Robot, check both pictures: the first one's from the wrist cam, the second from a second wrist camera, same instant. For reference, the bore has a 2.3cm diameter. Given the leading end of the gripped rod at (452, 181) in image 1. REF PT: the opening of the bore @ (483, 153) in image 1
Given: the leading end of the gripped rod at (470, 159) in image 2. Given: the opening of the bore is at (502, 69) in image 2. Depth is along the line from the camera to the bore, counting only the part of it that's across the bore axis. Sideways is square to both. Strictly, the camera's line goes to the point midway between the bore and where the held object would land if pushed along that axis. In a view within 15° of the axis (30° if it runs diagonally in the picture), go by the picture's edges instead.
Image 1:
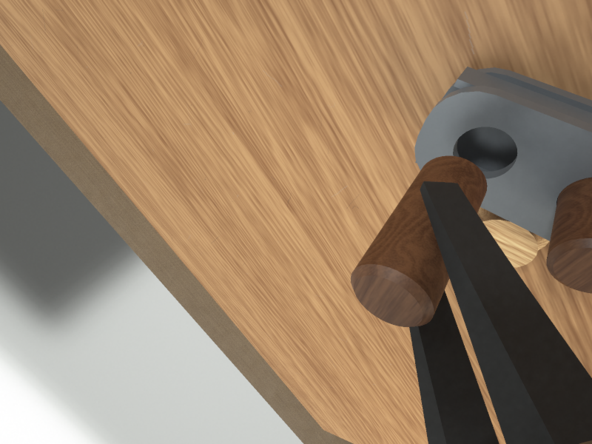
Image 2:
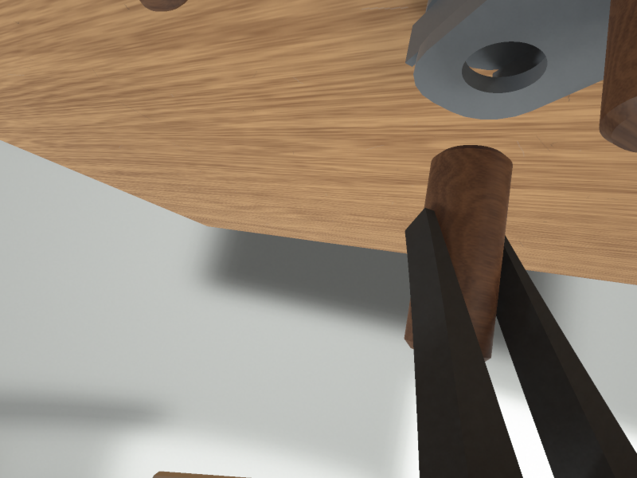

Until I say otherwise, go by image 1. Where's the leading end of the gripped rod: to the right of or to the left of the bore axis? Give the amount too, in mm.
Left, 5.2 mm
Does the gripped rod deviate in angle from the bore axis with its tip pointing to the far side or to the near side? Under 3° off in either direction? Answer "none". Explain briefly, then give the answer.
Tip at (452, 181)
50 mm back along its center line: (397, 281)
If it were straight, that would be at (399, 278)
The difference has a component of 3.1 px to the far side
At about 2.3 px/mm, that's 3.1 / 2.3 = 1.3 mm
Its back end leans asin(1.3 / 50) = 1° that way, so its tip points to the near side
Answer: none
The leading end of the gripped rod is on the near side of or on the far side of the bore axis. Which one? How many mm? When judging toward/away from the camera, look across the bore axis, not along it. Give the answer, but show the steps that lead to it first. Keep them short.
Image 1: tip at (452, 181), bore at (483, 153)
Image 2: tip at (470, 159), bore at (502, 69)
Let g be the gap along the axis, d the offset away from image 1's camera, and s the offset to the right in image 1
s ≈ -5.2 mm
In image 1 it looks 11.7 mm out along the axis: 0.49 g + 0.87 d + 0.03 s = 11.7
In image 2 it looks 24.0 mm out along the axis: 0.8 g + 0.38 d - 0.47 s = 24.0
Solving: g = 27.9 mm, d = -2.1 mm
Answer: Near side, 2.1 mm
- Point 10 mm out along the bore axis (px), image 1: (477, 166)
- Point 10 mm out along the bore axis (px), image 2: (498, 99)
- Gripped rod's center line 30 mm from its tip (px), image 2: (457, 257)
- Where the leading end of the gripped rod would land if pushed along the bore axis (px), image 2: (483, 76)
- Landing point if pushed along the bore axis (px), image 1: (472, 144)
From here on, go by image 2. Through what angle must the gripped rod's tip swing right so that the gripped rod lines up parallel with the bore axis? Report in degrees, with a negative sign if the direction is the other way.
1
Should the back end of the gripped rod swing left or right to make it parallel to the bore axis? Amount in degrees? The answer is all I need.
Left, 1°
